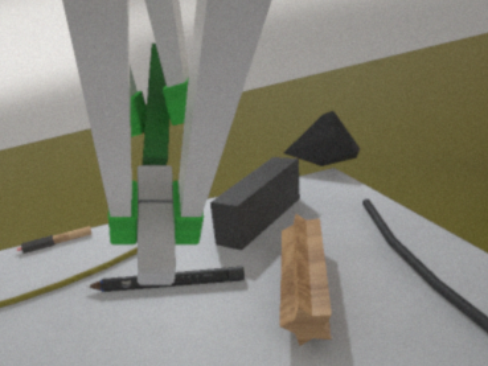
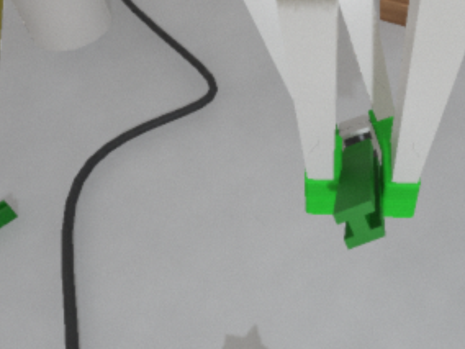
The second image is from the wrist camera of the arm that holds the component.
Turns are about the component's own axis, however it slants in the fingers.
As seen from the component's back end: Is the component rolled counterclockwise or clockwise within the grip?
counterclockwise

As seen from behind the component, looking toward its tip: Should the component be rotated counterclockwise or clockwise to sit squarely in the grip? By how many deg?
clockwise, 25°

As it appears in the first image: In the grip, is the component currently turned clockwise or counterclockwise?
clockwise

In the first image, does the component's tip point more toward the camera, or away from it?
toward
